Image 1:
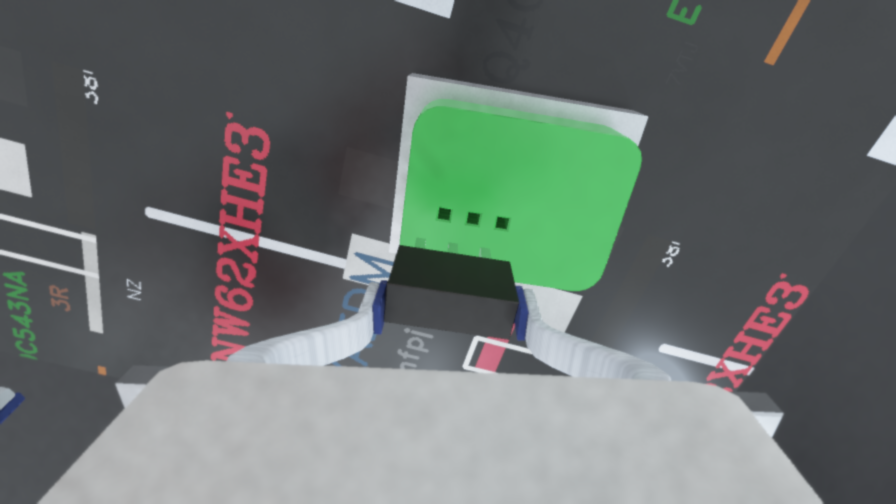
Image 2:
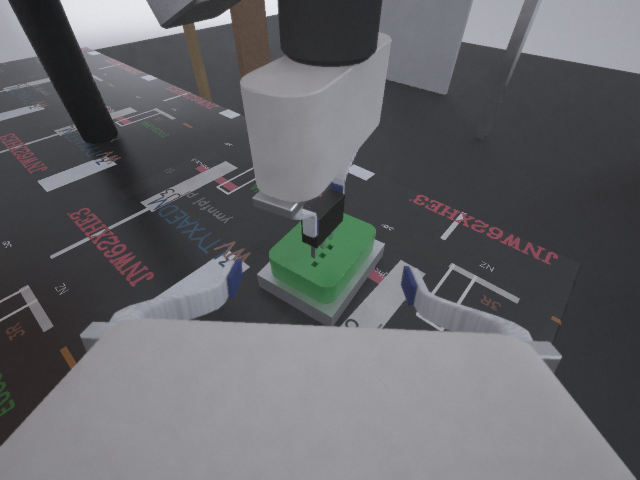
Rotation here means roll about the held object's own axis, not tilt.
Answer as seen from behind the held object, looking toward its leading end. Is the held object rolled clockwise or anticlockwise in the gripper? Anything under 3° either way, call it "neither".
Clockwise
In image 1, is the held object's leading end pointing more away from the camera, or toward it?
Away
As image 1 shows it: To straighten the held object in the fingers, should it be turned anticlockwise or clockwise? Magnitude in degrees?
7.0° anticlockwise
